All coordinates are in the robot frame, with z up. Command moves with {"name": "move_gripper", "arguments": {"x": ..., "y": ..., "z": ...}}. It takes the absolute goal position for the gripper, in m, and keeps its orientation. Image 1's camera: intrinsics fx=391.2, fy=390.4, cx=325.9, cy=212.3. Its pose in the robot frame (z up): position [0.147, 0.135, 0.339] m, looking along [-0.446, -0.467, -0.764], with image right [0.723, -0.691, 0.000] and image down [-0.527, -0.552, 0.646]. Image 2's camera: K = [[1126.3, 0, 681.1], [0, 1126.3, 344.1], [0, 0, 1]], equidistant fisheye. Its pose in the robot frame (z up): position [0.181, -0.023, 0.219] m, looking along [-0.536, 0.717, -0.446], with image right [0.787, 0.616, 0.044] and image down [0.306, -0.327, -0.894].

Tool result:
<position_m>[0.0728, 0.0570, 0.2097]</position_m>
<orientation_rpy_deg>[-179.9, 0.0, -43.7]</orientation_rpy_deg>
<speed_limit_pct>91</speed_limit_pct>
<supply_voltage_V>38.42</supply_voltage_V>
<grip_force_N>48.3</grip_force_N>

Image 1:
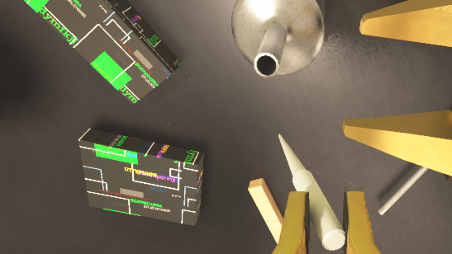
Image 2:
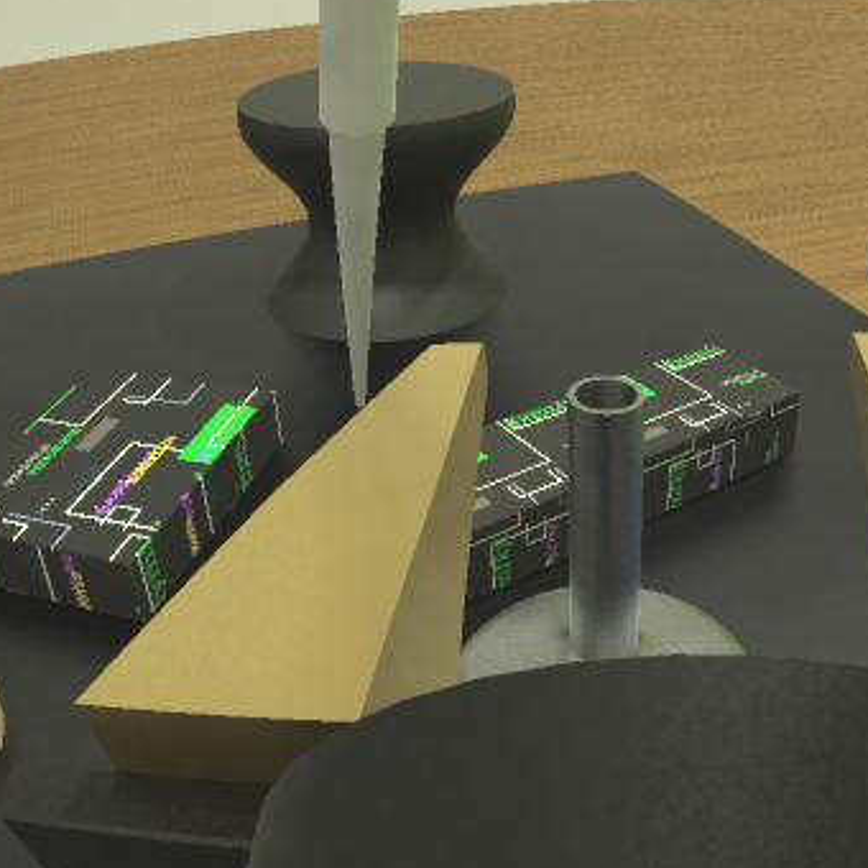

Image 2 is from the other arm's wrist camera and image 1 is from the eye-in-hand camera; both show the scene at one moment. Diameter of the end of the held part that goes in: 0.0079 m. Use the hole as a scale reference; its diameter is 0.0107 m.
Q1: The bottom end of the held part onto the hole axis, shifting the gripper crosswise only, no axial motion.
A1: {"name": "move_gripper", "arguments": {"x": 0.0983, "y": 0.0896, "z": 0.2097}}
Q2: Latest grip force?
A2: 48.3 N
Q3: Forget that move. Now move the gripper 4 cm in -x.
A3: {"name": "move_gripper", "arguments": {"x": 0.0328, "y": 0.0570, "z": 0.2097}}
